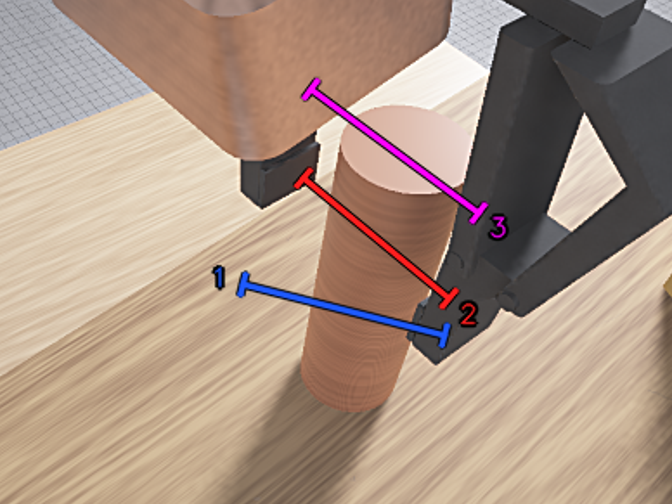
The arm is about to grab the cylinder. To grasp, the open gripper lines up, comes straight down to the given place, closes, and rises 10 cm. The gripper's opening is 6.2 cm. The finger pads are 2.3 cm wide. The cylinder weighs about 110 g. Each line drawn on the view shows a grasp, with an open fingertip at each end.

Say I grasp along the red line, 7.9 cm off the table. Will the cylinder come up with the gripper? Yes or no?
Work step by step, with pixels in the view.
Open fingertips: (303, 178) and (449, 298)
Way in: clear.
The fingers overlap it by 3.1 cm from their tips.
Width at the pads: 3.6 cm
Once gripped, the pads press on it head-on.
Weight: about 110 g
Center of mass: (373, 278), 0.7 cm horizontally from the middle of where it's gripped
The pads can hold that.
Answer: Yes
